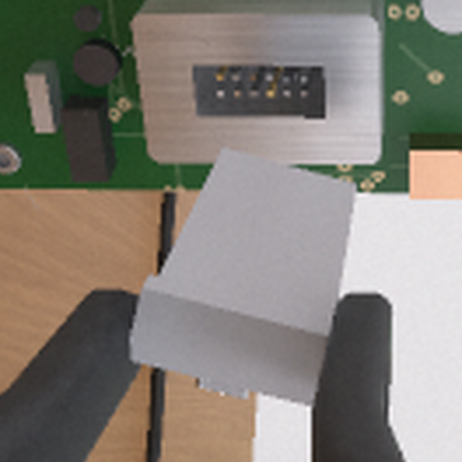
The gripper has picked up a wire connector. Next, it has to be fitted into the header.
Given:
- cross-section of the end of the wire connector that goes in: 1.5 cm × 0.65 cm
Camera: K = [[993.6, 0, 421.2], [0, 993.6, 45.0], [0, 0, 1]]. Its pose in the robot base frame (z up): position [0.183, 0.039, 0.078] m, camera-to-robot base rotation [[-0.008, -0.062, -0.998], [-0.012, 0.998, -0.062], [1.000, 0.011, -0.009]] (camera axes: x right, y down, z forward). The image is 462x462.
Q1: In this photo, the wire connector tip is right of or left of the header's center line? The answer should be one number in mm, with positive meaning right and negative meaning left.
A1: 6

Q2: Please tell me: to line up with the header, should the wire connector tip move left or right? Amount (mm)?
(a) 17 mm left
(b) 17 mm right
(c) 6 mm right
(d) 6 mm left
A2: d

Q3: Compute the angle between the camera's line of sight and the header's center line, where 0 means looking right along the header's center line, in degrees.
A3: 29 deg

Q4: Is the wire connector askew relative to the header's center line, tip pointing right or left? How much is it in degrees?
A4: right, 2 deg

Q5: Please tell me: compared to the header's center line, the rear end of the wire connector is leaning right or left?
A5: left

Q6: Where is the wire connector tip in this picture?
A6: [283, 190]

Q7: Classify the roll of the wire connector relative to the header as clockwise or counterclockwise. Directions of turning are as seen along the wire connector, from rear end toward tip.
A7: clockwise

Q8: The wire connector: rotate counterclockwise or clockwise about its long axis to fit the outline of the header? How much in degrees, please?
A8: counterclockwise, 16 deg

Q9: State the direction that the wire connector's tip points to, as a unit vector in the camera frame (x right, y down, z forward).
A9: [0.01, -0.31, 0.95]

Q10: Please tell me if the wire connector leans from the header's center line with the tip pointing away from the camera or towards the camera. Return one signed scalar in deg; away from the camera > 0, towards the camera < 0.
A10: 7

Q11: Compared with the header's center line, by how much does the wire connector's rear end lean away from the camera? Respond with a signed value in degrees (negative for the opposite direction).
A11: -7

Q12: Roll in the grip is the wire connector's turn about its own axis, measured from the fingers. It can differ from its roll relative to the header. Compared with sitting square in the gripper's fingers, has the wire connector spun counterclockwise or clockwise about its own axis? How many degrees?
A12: clockwise, 16 deg

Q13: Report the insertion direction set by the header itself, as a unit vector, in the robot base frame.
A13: [-0.88, -0.48, 0.00]

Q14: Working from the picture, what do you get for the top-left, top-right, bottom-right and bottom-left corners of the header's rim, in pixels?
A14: [191, 64], [324, 66], [326, 118], [196, 116]

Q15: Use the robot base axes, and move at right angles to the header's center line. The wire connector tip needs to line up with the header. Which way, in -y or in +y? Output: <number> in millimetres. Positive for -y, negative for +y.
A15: 5

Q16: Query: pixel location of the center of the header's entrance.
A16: [259, 91]

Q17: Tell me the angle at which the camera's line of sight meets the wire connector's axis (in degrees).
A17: 27 deg

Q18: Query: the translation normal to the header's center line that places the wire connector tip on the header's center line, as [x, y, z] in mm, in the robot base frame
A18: [2.7, -5.0, -4.2]

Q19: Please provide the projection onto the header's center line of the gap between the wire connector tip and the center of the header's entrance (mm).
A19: 12 mm

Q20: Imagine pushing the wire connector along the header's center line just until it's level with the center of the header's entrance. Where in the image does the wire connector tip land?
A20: [297, 134]

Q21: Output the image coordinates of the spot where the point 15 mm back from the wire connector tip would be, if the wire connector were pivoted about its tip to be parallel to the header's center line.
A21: [261, 278]

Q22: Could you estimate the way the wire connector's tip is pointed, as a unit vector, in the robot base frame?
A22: [-0.93, -0.37, 0.00]

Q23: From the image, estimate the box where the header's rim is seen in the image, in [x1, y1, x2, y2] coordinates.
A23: [191, 64, 326, 118]

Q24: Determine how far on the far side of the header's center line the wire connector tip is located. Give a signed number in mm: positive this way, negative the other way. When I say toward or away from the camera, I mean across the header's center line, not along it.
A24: 4

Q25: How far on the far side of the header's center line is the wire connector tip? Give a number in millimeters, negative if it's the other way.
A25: 4
